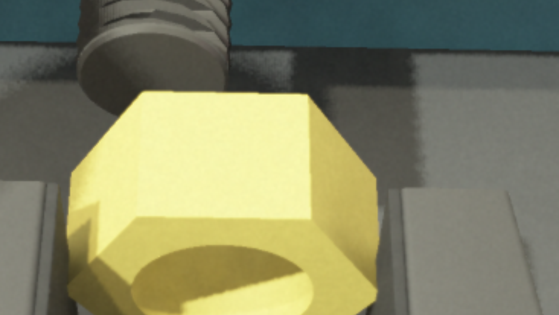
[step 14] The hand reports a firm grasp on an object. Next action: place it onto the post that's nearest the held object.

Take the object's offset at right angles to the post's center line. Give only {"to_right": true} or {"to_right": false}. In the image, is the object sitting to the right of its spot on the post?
{"to_right": true}
